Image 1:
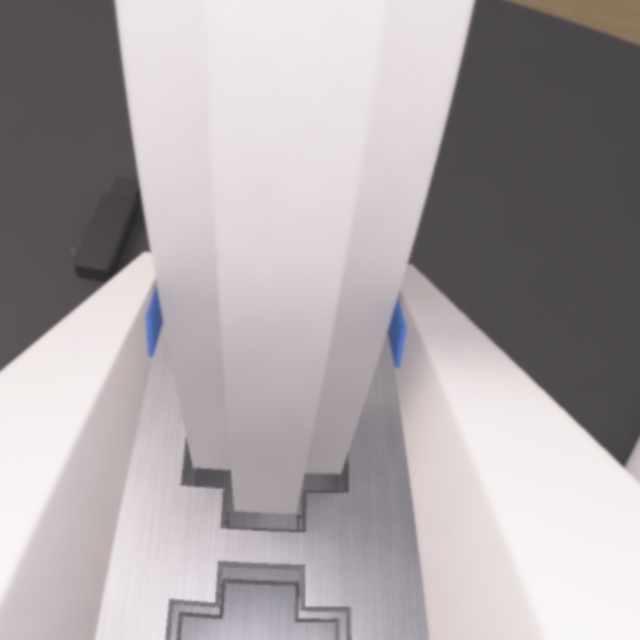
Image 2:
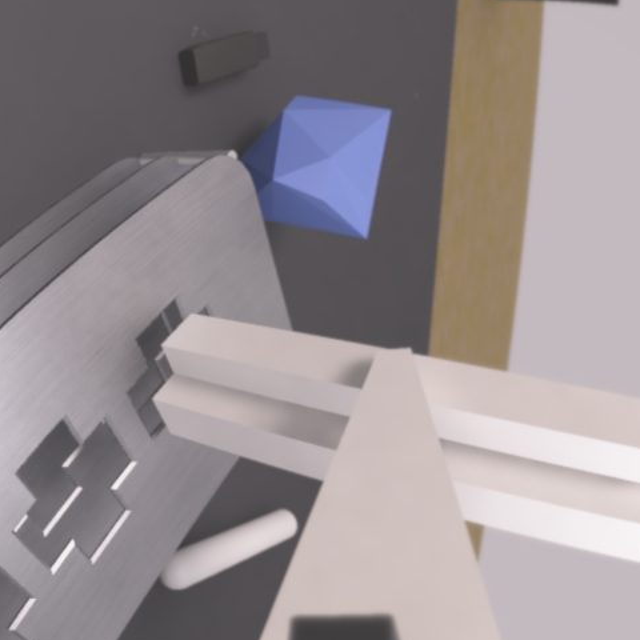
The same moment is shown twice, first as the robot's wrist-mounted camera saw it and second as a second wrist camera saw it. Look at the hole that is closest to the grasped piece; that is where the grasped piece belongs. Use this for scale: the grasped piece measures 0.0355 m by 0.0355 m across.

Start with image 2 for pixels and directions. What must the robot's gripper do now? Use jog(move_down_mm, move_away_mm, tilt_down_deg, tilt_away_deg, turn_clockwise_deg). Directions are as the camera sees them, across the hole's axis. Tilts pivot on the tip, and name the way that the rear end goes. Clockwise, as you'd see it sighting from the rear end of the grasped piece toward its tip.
jog(-0.3, -0.1, 0, 0, 0)
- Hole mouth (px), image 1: (266,454)
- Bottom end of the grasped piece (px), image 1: (267,445)
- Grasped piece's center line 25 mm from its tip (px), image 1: (270,401)
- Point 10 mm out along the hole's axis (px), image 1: (267,439)
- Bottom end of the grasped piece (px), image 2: (196,375)
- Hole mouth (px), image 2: (180,370)
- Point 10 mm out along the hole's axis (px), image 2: (205,376)
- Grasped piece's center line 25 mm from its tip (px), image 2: (263,391)
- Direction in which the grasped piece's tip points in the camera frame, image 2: [-0.92, -0.19, 0.33]
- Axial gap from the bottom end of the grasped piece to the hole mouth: 6 mm
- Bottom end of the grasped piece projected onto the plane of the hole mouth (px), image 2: (180,371)
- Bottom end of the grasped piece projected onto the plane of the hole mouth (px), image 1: (267,454)
